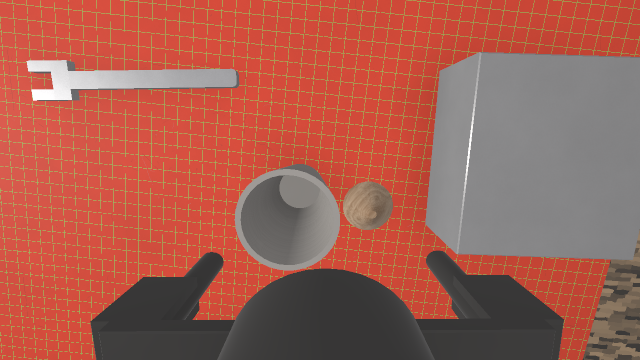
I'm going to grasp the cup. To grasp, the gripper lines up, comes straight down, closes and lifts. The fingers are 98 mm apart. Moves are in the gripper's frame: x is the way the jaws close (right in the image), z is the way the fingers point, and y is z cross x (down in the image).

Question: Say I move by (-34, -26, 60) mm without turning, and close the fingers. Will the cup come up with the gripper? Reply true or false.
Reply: true

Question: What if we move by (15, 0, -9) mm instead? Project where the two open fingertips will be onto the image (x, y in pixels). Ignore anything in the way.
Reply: (251, 268) and (464, 266)

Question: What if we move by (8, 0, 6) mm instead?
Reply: (243, 255) and (436, 253)

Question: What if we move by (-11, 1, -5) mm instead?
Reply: (198, 266) and (404, 264)

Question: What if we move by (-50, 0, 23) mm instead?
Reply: (150, 243) and (322, 242)

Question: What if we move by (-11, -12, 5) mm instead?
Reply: (205, 232) and (400, 231)

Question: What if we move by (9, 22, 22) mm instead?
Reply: (255, 278) and (426, 277)

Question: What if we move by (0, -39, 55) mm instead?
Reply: (247, 166) and (399, 165)

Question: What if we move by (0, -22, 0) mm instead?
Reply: (221, 216) and (426, 214)
